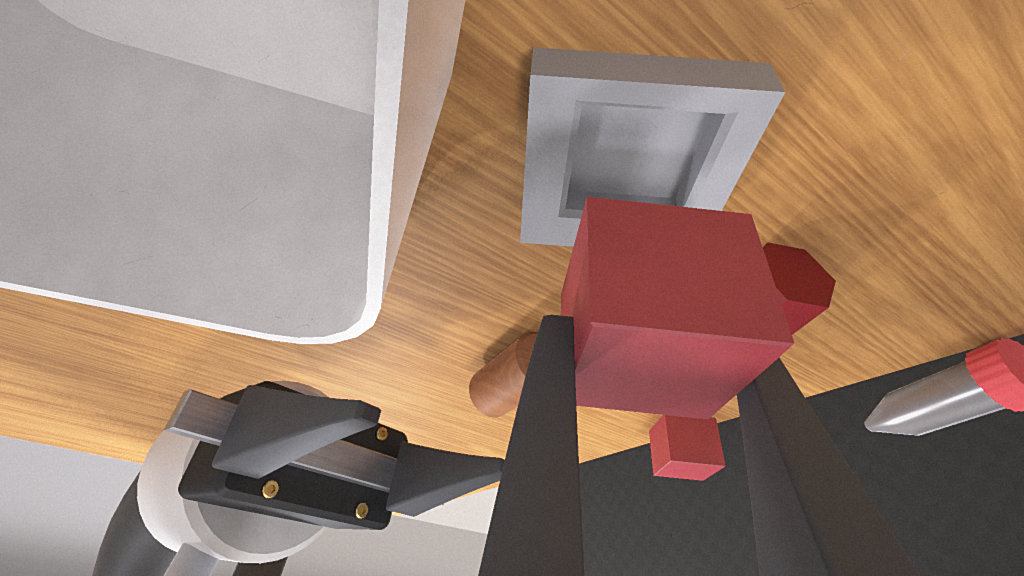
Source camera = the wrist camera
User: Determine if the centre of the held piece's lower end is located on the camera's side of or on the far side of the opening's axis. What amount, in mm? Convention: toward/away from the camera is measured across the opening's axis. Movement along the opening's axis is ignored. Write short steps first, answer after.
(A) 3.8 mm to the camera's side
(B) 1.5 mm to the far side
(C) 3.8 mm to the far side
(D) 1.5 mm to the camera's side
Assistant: Leading end at (644, 257), opening at (636, 171)
Gap along the axis ≈ 35.5 mm
Pushed straight in, it lands at (632, 161)
Its miss has a component of 10.6 px towards the camera
Scale that way ≈ 2.81 px/mm
Offset = 10.6 / 2.81 = 3.8 mm
So: A
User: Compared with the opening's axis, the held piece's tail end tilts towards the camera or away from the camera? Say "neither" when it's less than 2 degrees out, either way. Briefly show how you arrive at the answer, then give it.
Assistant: Leading end at (644, 257)
30 mm back along its center line: (658, 373)
If it were straight, that would be at (658, 373)
The difference has a component of 0.0 px away from the camera
At about 2.33 px/mm, that's 0.0 / 2.33 = 0.0 mm
Its tail end leans asin(0.0 / 30) = 0° that way
So: neither
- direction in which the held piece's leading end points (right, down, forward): [0.08, -0.80, 0.60]
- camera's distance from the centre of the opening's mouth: 13.9 cm
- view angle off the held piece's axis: 50 degrees
